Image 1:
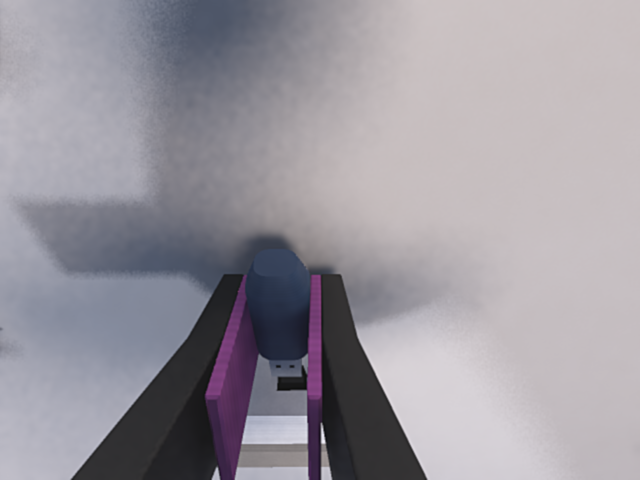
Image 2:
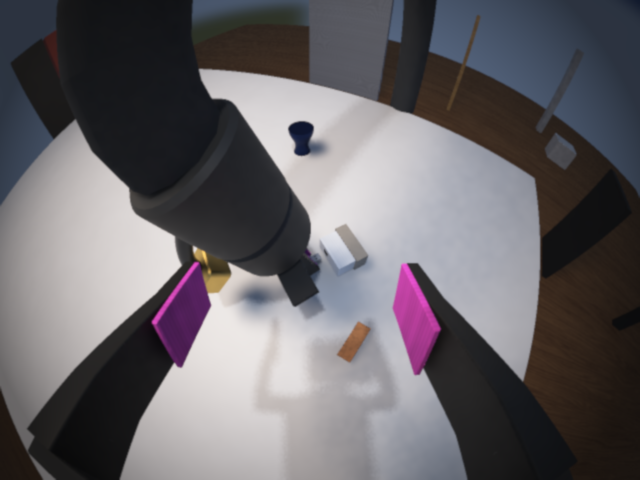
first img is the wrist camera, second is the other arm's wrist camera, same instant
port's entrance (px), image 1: (292, 377)
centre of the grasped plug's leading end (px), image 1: (287, 364)
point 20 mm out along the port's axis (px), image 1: (288, 340)
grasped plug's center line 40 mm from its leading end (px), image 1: (276, 268)
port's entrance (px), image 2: (325, 253)
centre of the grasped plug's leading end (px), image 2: (319, 256)
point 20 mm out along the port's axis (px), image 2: (310, 260)
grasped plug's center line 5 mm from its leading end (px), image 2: (316, 258)
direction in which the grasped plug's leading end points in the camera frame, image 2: [0.88, -0.41, 0.25]
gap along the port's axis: 8.4 mm
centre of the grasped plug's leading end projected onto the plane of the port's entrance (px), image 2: (326, 253)
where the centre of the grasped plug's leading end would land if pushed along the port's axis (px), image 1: (288, 378)
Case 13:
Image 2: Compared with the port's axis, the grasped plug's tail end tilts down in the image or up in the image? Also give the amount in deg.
0°
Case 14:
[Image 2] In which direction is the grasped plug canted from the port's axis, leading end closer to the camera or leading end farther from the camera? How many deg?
0°
